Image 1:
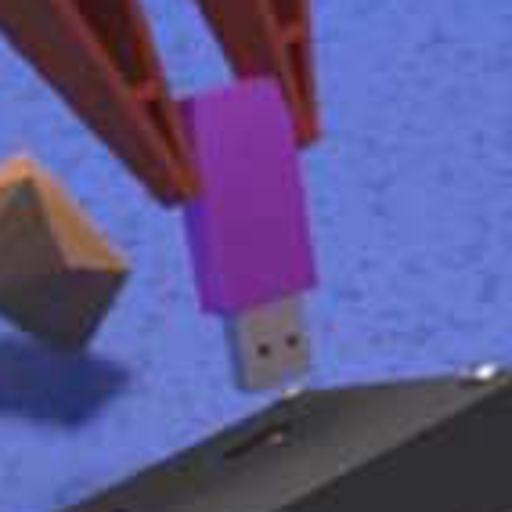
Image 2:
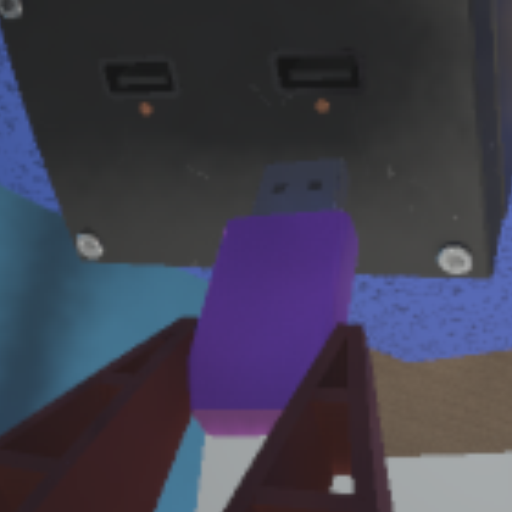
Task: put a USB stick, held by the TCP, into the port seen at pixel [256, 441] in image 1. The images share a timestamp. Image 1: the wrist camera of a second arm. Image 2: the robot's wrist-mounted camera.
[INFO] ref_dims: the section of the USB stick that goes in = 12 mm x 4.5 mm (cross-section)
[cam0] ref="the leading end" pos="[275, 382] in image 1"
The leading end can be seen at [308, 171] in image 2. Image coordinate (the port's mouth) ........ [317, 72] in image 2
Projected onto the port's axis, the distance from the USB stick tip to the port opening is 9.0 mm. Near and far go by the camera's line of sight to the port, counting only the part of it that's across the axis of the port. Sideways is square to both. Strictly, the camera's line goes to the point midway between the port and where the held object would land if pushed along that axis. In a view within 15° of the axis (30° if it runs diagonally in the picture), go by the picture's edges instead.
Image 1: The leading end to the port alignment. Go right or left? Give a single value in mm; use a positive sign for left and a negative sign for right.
6
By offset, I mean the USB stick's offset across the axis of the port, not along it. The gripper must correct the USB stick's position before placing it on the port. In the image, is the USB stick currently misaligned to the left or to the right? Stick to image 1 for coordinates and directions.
To the right
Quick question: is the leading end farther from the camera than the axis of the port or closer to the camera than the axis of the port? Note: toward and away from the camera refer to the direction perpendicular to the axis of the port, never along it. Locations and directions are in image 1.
closer
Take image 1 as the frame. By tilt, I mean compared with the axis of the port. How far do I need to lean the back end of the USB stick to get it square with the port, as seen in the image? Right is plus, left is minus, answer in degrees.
-10°
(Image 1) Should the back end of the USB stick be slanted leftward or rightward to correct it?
It should be slanted leftward.
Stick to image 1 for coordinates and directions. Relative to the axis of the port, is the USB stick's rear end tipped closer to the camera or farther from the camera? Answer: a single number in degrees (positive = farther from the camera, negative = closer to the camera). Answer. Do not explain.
-5
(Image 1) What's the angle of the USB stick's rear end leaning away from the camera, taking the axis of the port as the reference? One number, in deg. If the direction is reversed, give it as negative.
-5
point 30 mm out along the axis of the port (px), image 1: [185, 252]
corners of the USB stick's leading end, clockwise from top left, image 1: [234, 393], [297, 369], [316, 371], [253, 395]
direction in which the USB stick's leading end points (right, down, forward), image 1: [0.18, 0.91, 0.38]
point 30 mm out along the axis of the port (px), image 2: [241, 186]
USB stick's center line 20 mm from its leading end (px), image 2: [282, 276]
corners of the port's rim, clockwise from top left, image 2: [275, 57], [356, 55], [360, 87], [281, 88]
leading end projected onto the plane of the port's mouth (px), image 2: [325, 140]
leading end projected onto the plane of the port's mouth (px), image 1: [296, 439]
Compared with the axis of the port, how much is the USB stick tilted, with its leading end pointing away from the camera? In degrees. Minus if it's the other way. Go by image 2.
-4
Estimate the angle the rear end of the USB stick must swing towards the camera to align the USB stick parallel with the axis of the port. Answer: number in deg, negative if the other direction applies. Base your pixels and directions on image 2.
4
